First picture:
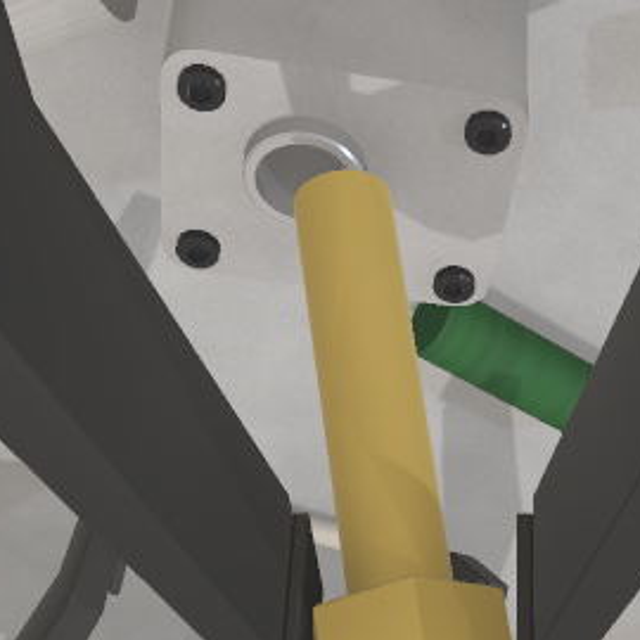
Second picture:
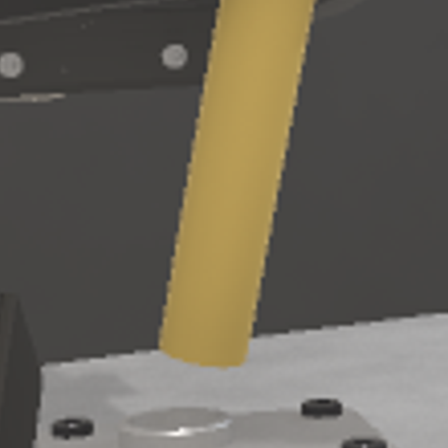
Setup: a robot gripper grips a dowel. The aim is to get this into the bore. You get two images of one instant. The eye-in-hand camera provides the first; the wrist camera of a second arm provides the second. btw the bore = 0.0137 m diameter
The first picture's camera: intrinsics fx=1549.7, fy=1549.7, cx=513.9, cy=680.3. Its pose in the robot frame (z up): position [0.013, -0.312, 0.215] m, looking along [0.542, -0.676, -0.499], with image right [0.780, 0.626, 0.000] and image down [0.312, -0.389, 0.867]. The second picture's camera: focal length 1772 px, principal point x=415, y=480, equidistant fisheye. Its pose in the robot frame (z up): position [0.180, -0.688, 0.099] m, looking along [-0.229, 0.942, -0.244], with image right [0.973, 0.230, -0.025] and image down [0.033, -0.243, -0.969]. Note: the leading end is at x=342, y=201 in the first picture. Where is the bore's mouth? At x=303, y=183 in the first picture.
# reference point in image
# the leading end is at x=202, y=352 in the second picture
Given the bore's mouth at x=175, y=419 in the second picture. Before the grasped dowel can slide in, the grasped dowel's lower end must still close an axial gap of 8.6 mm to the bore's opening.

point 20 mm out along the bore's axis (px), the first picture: x=293, y=288
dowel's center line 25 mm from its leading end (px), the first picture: x=366, y=361
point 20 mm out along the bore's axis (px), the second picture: x=167, y=283
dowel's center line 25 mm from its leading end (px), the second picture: x=231, y=190
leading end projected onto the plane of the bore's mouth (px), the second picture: x=205, y=408
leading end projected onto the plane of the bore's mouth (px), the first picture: x=345, y=157

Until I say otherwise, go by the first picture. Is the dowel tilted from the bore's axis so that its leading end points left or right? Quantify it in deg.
left, 11°

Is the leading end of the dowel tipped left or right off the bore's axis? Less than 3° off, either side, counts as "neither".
left

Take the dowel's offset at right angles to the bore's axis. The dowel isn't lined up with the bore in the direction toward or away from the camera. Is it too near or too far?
Too near

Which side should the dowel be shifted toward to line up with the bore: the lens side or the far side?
the far side

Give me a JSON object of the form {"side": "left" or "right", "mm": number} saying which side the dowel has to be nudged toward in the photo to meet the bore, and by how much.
{"side": "left", "mm": 5.4}

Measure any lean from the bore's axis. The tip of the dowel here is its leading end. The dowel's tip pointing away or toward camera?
toward

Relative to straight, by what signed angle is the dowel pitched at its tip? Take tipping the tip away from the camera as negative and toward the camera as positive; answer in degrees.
+9°
